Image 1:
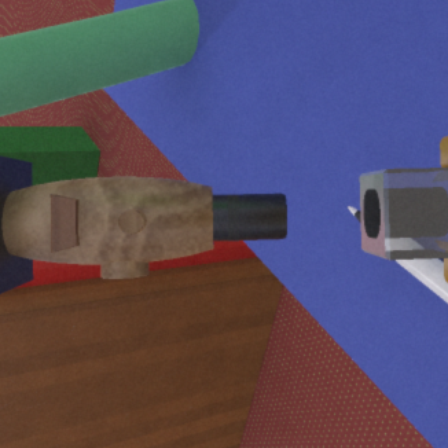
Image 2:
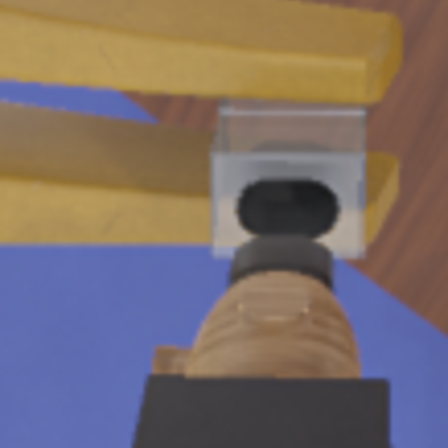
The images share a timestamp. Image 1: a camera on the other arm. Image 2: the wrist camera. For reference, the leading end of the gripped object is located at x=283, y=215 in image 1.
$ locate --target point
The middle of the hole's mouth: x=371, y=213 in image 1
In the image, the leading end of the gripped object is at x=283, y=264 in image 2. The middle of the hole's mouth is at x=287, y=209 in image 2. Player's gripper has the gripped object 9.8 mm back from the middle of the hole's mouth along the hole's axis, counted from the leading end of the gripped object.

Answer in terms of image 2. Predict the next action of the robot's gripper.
It's lined up and straight, so push it straight in.
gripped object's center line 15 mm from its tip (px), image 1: x=143, y=219
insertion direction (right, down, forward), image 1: [0.99, -0.02, 0.14]
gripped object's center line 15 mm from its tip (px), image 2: x=275, y=363
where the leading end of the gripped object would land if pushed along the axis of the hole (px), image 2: x=287, y=209
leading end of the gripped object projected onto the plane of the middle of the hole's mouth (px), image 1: x=371, y=213
